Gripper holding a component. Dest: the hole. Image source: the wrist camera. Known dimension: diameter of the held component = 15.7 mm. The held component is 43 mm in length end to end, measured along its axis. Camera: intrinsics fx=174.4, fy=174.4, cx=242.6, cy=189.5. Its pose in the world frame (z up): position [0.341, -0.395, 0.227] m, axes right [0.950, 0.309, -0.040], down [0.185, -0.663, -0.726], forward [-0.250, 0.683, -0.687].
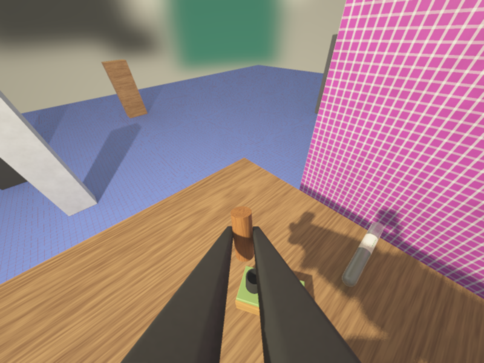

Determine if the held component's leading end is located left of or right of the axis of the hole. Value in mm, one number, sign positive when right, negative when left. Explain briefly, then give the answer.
Tip at (244, 254), hole at (254, 276)
Gap along the axis ≈ 44.2 mm
Pushed straight in, it lands at (244, 281)
Its miss has a component of 10.2 px left
Scale that way ≈ 1.0 px/mm
Offset = 10.2 / 1.0 = 10.2 mm
Final answer: -10.2
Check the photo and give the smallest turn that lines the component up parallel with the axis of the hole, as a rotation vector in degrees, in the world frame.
[6, 7, -1]
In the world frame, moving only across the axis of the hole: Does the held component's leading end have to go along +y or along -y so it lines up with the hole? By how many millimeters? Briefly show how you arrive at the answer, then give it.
Move right ≈ 10.2 mm, along [0.97, 0.23, -0.03]
Move farther from the camera ≈ 6.4 mm, along [-0.23, 0.96, -0.16]
y: 10.2 × 0.23 + 6.4 × 0.96 = 8.5 mm
Final answer: 8.5 mm +y
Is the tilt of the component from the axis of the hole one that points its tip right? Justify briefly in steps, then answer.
Tip at (244, 254)
30 mm back along its center line: (242, 225)
If it were straight, that would be at (245, 229)
The difference has a component of 3.5 px left
At about 1.31 px/mm, that's 3.5 / 1.31 = 2.7 mm
Its rear end leans asin(2.7 / 30) = 5° that way, so its tip points right
Final answer: Yes
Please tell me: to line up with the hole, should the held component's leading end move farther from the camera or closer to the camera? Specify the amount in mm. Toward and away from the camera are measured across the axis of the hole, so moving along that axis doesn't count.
6.4 mm farther
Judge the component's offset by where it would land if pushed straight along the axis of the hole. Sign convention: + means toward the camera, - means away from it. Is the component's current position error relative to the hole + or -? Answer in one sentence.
The error is +.
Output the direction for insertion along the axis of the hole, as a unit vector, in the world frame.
[0.01, -0.17, -0.99]
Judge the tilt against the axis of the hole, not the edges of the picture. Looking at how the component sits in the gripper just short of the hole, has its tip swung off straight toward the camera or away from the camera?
Its tip has swung 7° toward the camera.
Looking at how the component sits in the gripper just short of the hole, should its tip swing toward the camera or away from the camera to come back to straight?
Its tip should swing 7° away from the camera.
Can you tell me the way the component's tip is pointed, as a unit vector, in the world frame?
[0.12, -0.27, -0.96]
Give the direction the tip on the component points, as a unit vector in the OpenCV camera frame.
[0.07, 0.89, 0.44]
